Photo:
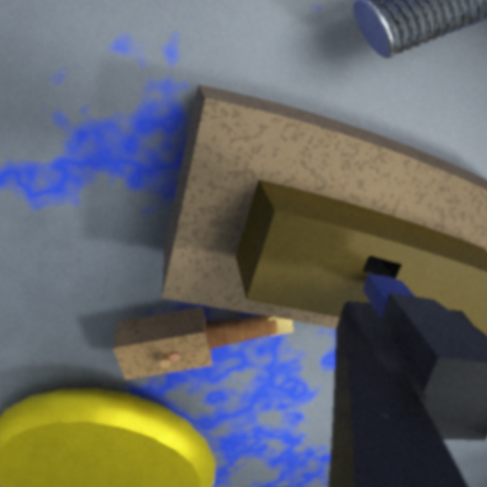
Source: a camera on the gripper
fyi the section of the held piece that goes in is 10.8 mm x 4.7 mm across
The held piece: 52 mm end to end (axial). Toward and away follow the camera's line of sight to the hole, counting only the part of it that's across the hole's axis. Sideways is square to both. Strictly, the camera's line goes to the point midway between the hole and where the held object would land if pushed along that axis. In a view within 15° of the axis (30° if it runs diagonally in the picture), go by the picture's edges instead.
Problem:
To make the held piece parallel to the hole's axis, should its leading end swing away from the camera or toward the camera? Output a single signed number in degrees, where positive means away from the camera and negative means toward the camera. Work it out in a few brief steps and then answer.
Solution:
If it were straight, the held piece would be seen about 39° from end-on
It's seen about 30° from end-on
Its rear end leans 39 - 30 = 9° toward the camera, so its leading end points away from the camera
=> -9
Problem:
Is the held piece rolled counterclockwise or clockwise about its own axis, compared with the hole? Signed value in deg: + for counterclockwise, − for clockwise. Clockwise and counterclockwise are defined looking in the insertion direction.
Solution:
+7
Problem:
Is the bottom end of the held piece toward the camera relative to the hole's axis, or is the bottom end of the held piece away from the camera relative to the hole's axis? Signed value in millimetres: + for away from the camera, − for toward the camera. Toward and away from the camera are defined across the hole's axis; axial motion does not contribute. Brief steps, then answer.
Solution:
Leading end at (378, 280), hole at (382, 267)
Gap along the axis ≈ 0.7 mm
Pushed straight in, it lands at (377, 279)
Its miss has a component of 6.3 px away from the camera
Scale that way ≈ 2.96 px/mm
Offset = 6.3 / 2.96 = 2.1 mm
=> +2.1
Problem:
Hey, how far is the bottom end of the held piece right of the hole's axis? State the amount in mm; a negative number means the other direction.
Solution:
-3.0
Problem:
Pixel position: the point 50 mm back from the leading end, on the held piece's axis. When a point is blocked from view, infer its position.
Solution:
(461, 396)
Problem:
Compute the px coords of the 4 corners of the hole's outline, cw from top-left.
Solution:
(368, 254), (402, 264), (395, 279), (361, 271)
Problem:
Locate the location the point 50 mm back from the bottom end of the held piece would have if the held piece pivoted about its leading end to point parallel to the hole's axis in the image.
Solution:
(463, 425)
